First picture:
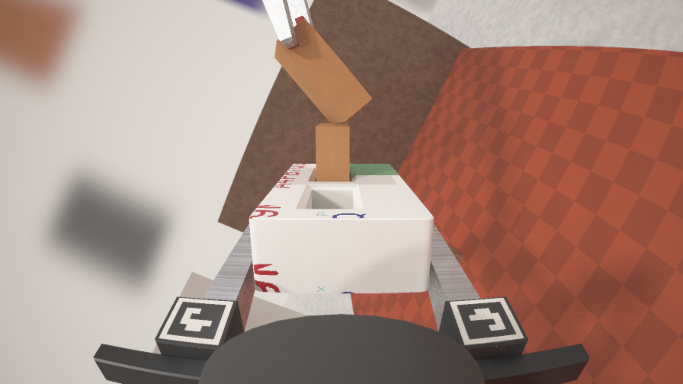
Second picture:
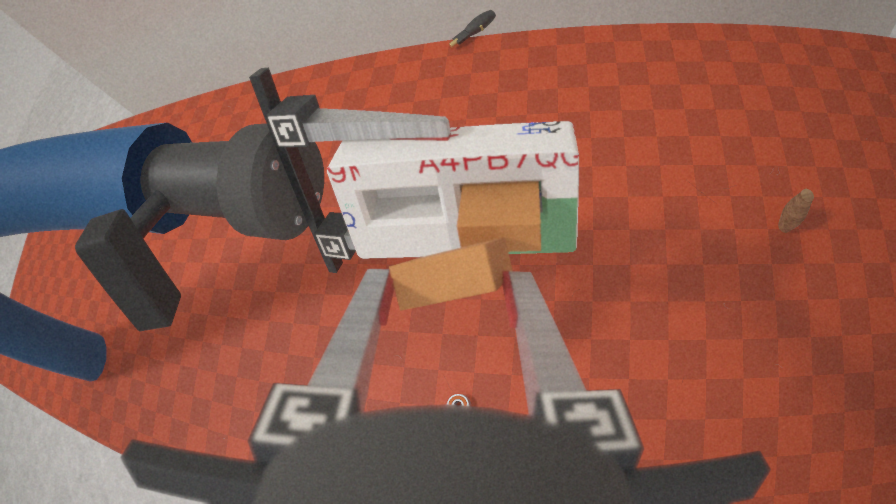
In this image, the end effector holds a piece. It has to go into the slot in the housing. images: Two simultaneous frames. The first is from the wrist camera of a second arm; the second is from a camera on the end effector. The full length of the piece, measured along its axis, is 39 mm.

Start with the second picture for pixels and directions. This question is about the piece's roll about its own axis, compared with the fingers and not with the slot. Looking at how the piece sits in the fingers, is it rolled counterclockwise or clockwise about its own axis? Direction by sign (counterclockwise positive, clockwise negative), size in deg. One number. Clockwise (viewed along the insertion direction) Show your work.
Across its leading end, its midline runs from [465, 246] to [474, 282]
Square in the fingers, that would run from [470, 245] to [469, 282]
So it's rolled about 15° counterclockwise
So: 15

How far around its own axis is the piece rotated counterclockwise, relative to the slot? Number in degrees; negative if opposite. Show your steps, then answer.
Across its leading end, its midline runs from [465, 246] to [474, 282]
Matched to the slot, that would run from [469, 245] to [470, 282]
So it's rolled about 13° counterclockwise
So: 13

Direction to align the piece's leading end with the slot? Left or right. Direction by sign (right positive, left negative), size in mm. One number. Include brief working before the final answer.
Leading end at [469, 264], slot at [401, 206]
Gap along the axis ≈ 27.1 mm
Pushed straight in, it lands at [475, 216]
Its miss has a component of 74.3 px right
Scale that way ≈ 2.47 px/mm
Offset = 74.3 / 2.47 = 30.1 mm
So: -30.1

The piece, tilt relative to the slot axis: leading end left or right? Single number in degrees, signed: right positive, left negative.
16

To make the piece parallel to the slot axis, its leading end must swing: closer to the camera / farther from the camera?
Closer

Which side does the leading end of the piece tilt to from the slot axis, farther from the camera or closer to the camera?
Farther
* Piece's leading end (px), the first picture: [350, 112]
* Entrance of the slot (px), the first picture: [331, 194]
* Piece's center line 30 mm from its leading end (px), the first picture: [302, 55]
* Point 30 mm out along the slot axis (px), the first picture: [330, 104]
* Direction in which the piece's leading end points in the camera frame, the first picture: [0.63, 0.73, 0.25]
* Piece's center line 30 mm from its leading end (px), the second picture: [448, 274]
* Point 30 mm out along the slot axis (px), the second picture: [386, 258]
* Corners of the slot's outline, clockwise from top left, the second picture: [360, 193], [436, 188], [443, 219], [369, 223]
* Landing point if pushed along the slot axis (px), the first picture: [350, 178]

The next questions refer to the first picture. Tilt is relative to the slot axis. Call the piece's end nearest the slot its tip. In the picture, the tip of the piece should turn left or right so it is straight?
left

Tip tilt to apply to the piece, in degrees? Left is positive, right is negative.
+39°
